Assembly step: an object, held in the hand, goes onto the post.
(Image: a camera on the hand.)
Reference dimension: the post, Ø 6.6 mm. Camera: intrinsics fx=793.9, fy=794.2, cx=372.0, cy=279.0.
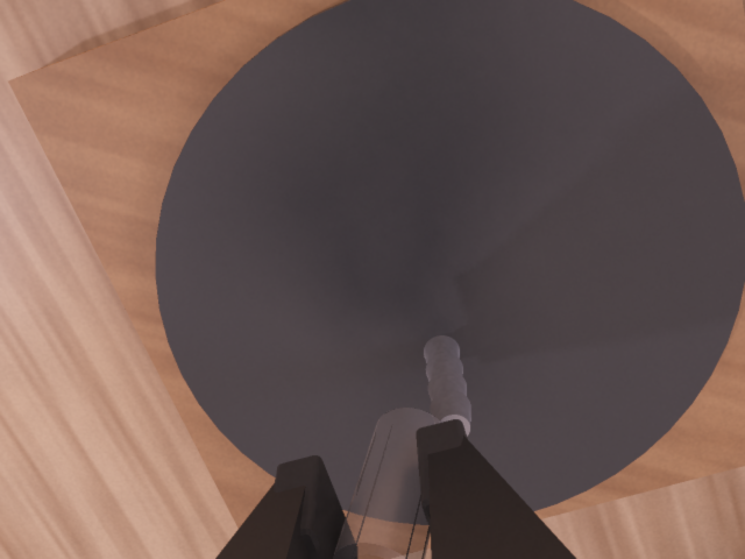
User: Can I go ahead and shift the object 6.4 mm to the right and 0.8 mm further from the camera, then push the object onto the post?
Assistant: No. Swing the object's back end 14° to the right and 8° nearer to the camera, pivoting on its leading end. Then make that move, and guide it straight on.
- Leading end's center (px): (412, 434)
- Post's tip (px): (453, 428)
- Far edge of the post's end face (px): (455, 442)
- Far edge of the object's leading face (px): (417, 462)
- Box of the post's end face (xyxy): [437, 414, 470, 442]
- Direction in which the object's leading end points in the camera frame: [0.23, -0.54, 0.81]
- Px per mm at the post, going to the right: 6.5
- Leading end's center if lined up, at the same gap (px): (454, 435)
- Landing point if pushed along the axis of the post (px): (412, 428)
